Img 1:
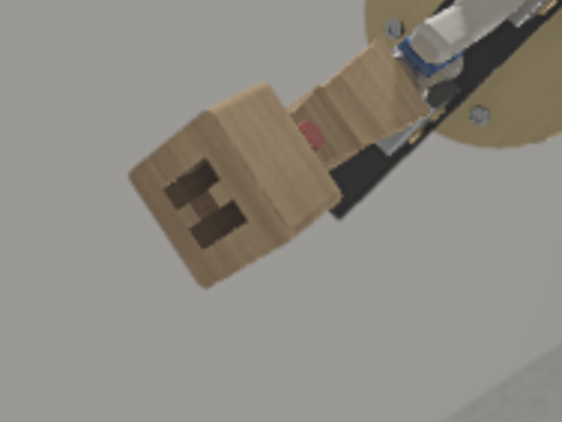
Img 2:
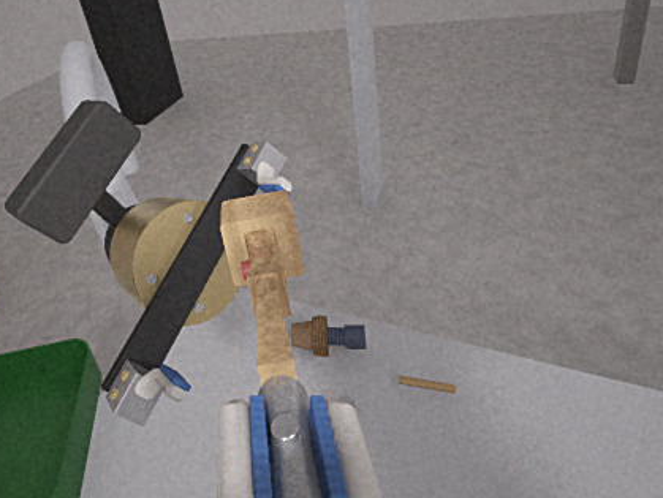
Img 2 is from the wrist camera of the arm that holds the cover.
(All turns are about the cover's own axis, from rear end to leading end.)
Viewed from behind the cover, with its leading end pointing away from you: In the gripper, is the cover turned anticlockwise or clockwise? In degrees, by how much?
12 deg anticlockwise
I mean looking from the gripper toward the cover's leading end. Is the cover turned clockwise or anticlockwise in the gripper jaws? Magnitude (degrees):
12 deg anticlockwise
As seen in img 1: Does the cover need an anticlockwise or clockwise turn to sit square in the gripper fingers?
anticlockwise
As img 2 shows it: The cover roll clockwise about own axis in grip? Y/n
no
